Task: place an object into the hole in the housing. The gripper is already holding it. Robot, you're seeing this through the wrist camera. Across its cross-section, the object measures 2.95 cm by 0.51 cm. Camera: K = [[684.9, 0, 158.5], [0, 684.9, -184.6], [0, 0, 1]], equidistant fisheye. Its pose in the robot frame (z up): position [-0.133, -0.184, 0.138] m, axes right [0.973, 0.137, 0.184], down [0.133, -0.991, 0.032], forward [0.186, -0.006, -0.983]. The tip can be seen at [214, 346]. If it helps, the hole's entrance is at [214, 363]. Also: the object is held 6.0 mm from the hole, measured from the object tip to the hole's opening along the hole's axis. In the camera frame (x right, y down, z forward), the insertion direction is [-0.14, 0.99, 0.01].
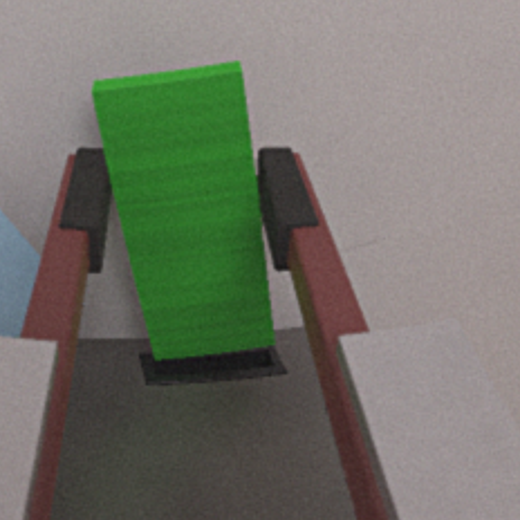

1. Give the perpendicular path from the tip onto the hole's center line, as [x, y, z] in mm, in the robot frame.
[0.7, 0.0, 0.7]
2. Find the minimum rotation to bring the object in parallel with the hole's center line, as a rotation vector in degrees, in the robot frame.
[0, 0, -17]
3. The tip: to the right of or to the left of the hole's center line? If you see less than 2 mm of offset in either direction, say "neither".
neither
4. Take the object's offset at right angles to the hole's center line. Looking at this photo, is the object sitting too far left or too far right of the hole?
It's sitting too far left.
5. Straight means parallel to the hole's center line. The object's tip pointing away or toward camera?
away
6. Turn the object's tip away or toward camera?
toward
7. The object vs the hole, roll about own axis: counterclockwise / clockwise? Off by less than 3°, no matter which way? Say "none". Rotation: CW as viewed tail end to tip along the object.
Clockwise
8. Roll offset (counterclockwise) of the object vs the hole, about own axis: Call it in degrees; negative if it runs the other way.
-11
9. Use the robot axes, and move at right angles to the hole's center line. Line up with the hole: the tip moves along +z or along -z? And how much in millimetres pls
1 mm +z
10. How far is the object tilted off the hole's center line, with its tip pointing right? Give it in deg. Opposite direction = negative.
15
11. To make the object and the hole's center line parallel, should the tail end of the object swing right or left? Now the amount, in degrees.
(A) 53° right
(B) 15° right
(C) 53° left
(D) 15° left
B
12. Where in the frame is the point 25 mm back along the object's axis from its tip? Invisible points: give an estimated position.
[202, 280]
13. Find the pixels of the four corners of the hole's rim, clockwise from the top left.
[151, 358], [267, 350], [275, 366], [155, 375]
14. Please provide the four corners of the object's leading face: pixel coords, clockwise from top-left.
[155, 346], [272, 331], [275, 344], [155, 360]
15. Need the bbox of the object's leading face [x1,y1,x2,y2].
[155, 331, 275, 360]
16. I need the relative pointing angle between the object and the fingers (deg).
87
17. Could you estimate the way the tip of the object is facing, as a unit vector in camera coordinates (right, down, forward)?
[0.15, 0.99, 0.07]
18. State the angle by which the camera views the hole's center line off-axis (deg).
45
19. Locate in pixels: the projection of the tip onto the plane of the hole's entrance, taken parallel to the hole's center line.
[210, 362]
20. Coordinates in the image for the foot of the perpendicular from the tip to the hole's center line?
[218, 348]
